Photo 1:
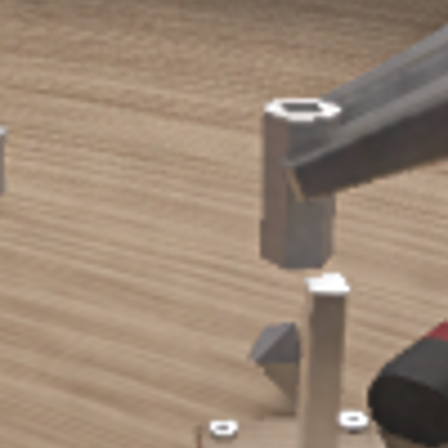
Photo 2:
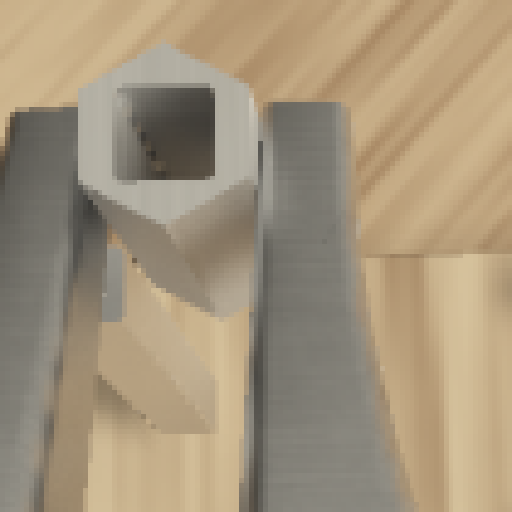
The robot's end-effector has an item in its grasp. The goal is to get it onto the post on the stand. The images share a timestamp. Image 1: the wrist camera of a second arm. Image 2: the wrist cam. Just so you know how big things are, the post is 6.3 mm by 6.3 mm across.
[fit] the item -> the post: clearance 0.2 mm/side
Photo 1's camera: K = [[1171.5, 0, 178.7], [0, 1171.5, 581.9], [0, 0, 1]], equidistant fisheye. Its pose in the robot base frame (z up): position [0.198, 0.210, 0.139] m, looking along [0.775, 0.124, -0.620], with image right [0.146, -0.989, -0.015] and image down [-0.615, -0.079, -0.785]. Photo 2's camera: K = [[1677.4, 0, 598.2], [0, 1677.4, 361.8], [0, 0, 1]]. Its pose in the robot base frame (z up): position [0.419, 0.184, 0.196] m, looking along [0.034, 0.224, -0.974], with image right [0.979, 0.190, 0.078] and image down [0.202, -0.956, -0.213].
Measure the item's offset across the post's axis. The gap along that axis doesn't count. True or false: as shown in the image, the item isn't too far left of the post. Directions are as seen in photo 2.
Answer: True
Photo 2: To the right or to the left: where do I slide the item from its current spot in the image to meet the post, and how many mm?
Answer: To the left, 11 mm
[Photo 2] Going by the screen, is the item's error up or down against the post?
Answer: The error is up on the screen.
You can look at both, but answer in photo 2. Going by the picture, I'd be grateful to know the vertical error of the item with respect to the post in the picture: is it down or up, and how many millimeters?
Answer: Up, 4 mm
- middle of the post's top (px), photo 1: (326, 284)
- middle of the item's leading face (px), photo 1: (296, 258)
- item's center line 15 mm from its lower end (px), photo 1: (299, 178)
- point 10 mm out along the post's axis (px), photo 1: (328, 229)
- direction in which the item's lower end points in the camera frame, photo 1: [0.01, 0.78, 0.62]
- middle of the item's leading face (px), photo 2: (222, 245)
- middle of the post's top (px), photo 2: (84, 285)
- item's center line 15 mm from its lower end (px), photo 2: (193, 190)
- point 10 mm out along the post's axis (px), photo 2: (55, 251)
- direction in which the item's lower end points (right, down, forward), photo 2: [-0.08, 0.21, 0.98]
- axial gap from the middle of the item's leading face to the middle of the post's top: 0 mm
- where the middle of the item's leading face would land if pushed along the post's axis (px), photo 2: (222, 246)
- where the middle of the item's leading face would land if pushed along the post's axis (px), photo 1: (296, 259)
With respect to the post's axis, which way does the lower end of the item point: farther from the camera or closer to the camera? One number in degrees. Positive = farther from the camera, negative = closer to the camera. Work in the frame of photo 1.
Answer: 0
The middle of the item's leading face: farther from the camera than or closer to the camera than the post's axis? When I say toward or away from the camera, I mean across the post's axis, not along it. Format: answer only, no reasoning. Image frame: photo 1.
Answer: farther
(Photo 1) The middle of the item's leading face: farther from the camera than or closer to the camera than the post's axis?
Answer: farther
